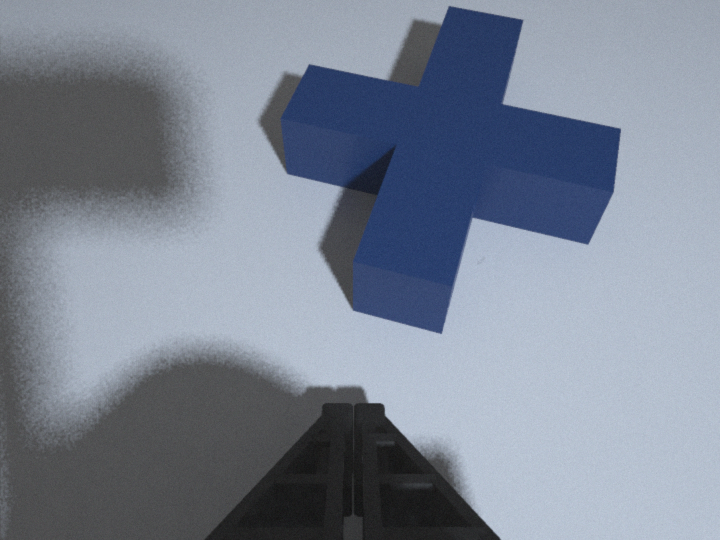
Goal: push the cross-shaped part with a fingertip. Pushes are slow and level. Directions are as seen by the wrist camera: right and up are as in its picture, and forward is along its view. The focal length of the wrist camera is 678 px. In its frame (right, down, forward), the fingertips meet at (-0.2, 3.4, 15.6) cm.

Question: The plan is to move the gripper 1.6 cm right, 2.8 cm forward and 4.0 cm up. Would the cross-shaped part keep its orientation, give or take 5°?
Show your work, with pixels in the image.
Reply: The push goes from (353, 416) to (413, 246).
In the image, it goes mostly up.
The center of mass is at (445, 152). Projected to the push's height, it's at (444, 160).
The push's line passes through the center of mass.
Pushing up, through the center of mass, slides it with almost no turn.
Answer: Yes.
